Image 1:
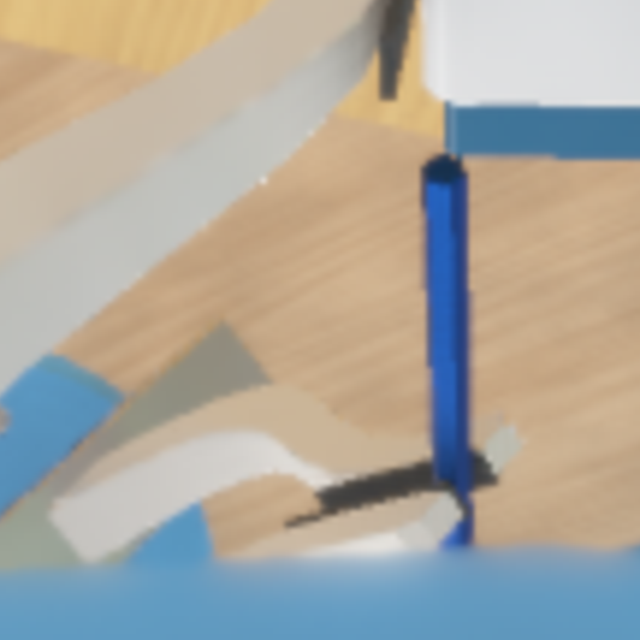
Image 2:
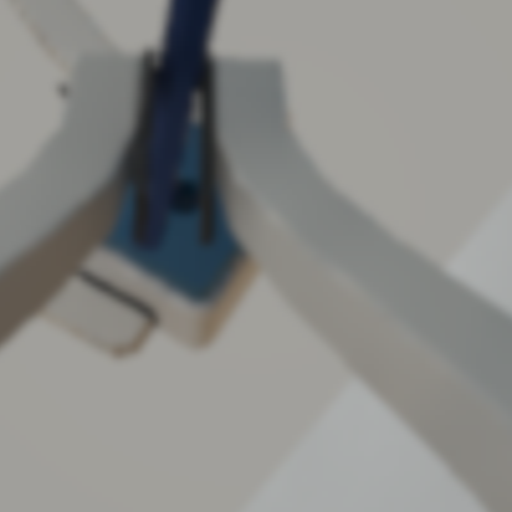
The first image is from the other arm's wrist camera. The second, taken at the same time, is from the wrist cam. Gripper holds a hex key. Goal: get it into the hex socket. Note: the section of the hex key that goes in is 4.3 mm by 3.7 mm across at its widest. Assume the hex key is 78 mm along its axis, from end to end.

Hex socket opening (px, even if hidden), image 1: (560, 88)
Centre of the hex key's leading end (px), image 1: (444, 168)
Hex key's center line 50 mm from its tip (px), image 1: (452, 497)
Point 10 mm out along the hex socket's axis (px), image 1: (557, 176)
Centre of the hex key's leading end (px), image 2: (146, 236)
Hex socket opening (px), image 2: (184, 196)
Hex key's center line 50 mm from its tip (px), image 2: (178, 78)
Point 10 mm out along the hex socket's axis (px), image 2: (186, 167)
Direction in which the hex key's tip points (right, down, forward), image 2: [-0.12, 0.30, 0.95]
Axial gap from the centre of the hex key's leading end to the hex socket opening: 10.2 mm
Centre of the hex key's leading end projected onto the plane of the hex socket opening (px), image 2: (146, 263)
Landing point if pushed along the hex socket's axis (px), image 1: (442, 78)
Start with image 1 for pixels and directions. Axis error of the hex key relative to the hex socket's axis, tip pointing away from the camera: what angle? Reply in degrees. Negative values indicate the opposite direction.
-4.5
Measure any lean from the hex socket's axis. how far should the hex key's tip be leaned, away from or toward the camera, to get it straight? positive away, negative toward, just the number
+4.5°
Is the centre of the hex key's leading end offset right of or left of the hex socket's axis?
Left
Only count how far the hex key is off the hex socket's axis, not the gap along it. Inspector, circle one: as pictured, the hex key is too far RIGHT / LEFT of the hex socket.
Left
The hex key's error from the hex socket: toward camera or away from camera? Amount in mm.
Away from camera, 1.3 mm.
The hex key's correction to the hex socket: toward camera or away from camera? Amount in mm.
Toward camera, 1.3 mm.
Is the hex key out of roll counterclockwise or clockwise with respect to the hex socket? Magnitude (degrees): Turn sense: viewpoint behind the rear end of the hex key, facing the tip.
Can't tell exactly from this view: somewhere between 11.0° clockwise and 25.0° counterclockwise. A closer look or another angle would help.
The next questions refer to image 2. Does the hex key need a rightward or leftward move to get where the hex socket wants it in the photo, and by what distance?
Rightward, 4.6 mm
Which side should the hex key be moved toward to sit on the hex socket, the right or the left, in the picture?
right
